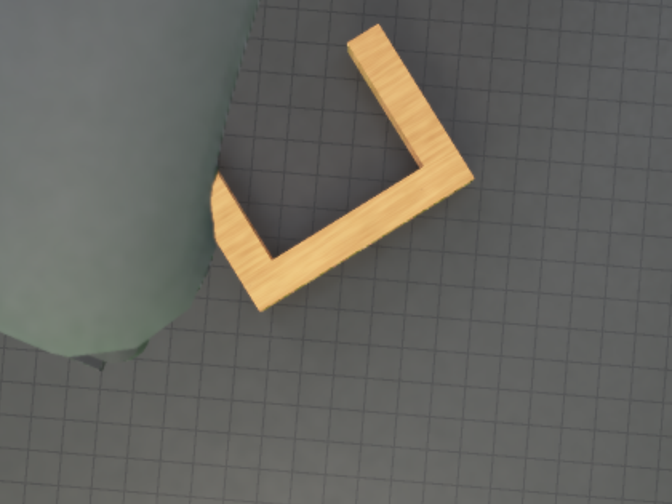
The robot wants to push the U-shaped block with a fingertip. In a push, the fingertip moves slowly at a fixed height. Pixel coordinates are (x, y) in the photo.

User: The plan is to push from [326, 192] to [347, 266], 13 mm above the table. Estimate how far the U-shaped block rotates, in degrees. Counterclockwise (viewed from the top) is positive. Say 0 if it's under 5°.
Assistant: 0
